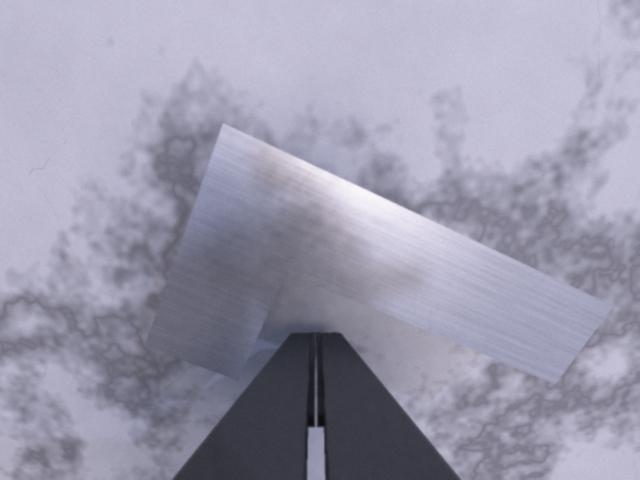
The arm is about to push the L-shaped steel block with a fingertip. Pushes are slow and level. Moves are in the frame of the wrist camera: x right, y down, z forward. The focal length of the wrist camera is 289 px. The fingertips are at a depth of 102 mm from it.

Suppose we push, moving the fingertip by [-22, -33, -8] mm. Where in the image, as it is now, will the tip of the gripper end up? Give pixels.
[249, 243]

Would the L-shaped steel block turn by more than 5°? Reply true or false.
true

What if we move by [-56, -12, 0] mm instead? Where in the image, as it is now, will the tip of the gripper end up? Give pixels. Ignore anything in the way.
[156, 303]
